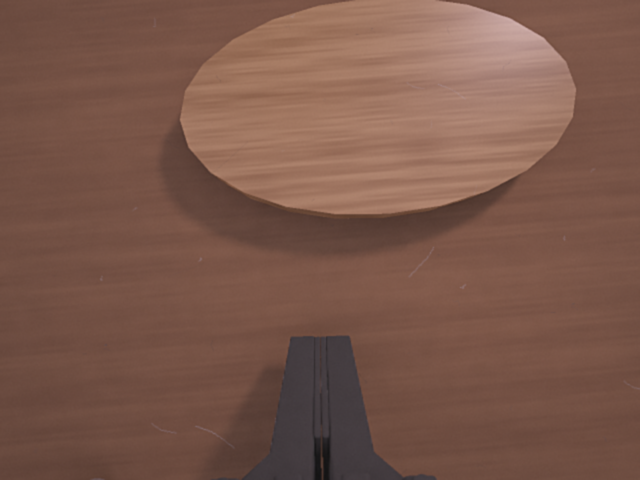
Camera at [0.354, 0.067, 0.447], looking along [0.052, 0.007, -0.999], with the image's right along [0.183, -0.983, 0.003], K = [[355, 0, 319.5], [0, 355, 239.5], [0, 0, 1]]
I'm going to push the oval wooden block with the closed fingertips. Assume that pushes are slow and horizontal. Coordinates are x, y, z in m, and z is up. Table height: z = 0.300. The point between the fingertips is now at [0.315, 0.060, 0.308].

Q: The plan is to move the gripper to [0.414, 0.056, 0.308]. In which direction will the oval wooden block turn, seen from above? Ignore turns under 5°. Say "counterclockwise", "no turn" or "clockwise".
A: no turn

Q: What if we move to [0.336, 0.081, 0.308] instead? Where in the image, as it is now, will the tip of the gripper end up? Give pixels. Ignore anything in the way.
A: [275, 297]

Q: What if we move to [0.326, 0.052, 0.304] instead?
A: [345, 334]
